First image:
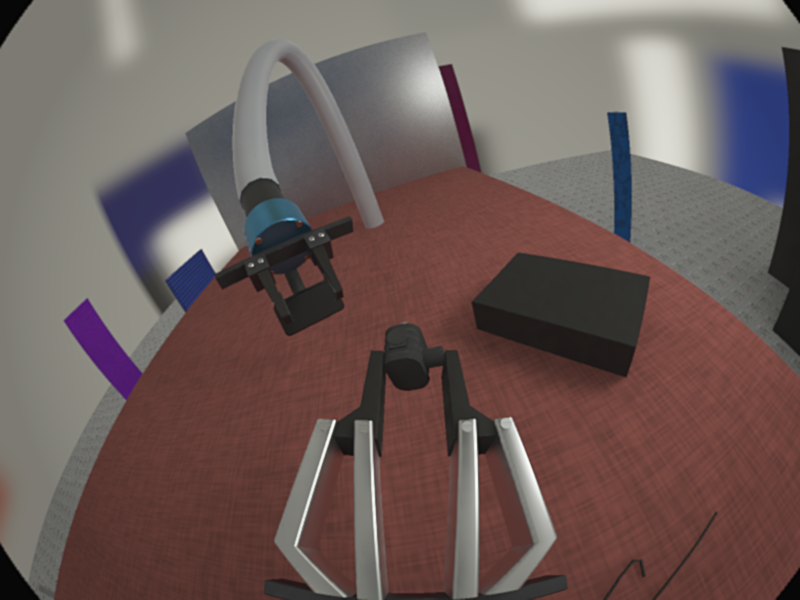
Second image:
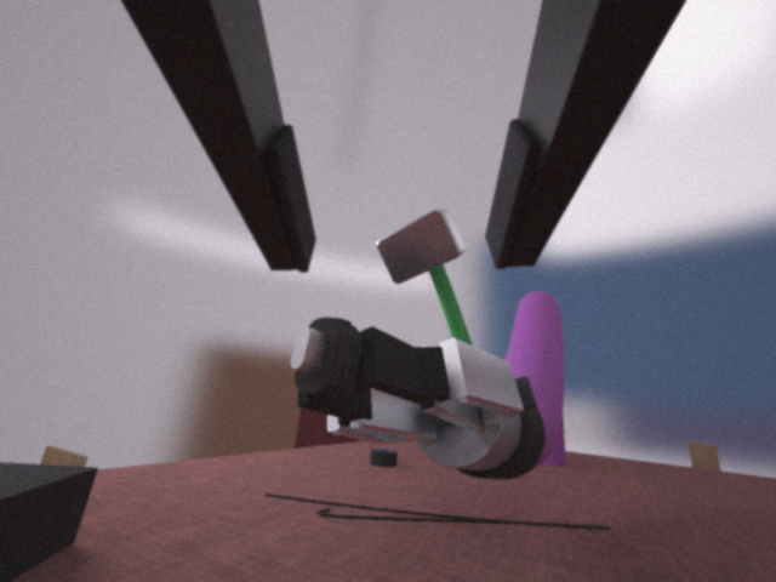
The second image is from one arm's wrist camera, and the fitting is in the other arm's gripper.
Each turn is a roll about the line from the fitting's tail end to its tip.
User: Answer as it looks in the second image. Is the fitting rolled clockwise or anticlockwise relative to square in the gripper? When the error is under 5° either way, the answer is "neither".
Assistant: Clockwise
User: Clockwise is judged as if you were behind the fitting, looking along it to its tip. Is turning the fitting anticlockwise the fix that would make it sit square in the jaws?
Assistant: No
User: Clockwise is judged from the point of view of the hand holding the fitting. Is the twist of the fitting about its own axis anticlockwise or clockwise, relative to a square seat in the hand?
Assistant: Anticlockwise
